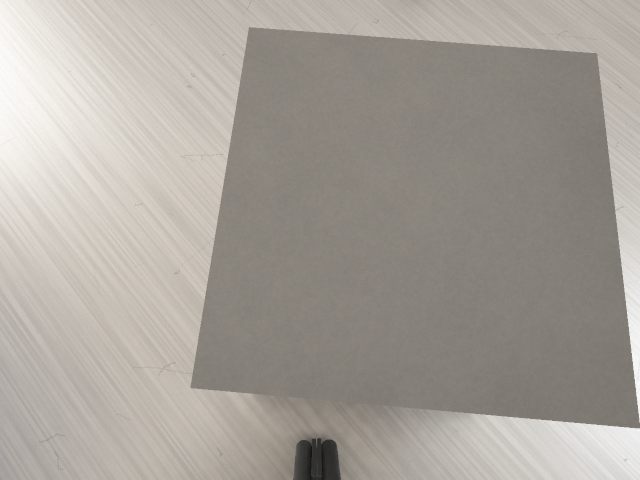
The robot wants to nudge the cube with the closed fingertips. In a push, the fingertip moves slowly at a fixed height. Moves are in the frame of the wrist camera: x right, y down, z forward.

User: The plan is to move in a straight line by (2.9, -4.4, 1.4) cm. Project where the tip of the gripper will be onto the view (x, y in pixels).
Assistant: (420, 284)

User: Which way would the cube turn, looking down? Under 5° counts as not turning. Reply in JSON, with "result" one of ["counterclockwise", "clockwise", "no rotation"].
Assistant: {"result": "counterclockwise"}

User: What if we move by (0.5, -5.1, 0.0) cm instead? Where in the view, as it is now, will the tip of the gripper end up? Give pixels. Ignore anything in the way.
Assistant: (335, 261)
